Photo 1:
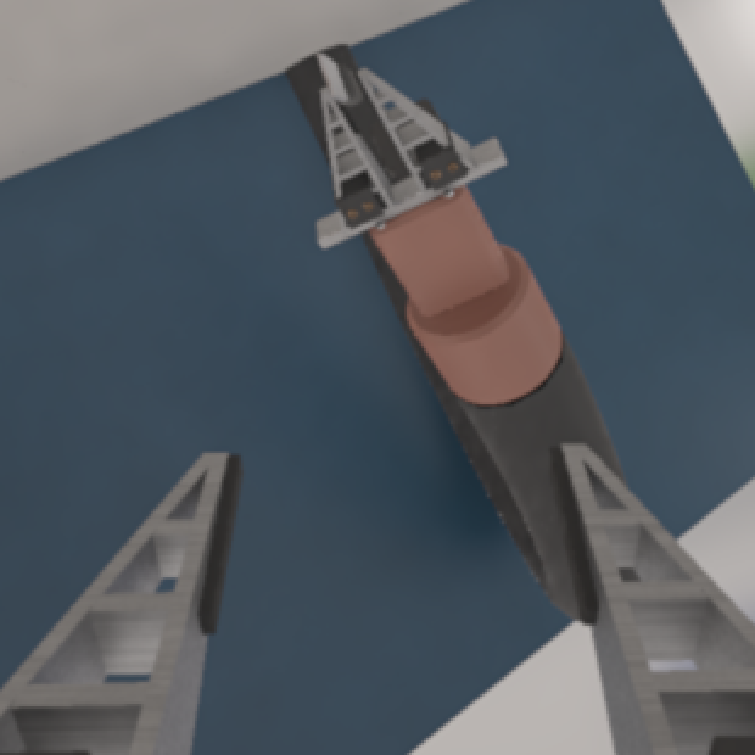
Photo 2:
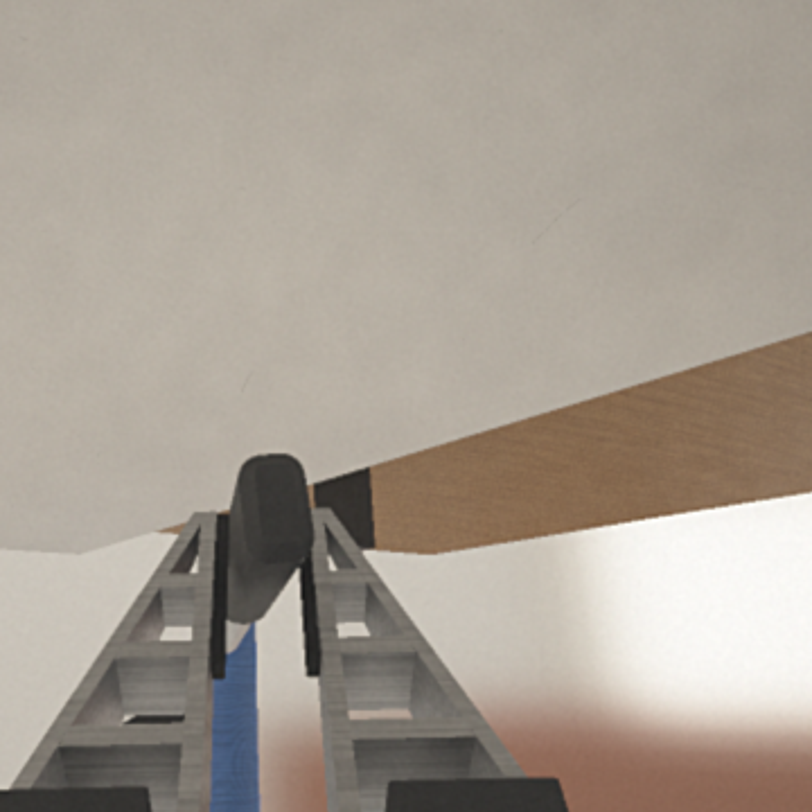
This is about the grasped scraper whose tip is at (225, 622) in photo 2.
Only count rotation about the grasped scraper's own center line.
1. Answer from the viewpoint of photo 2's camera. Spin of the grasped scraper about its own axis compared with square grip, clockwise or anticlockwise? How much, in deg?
Anticlockwise, 6°
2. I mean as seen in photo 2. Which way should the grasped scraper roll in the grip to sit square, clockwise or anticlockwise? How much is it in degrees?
Clockwise, 6°
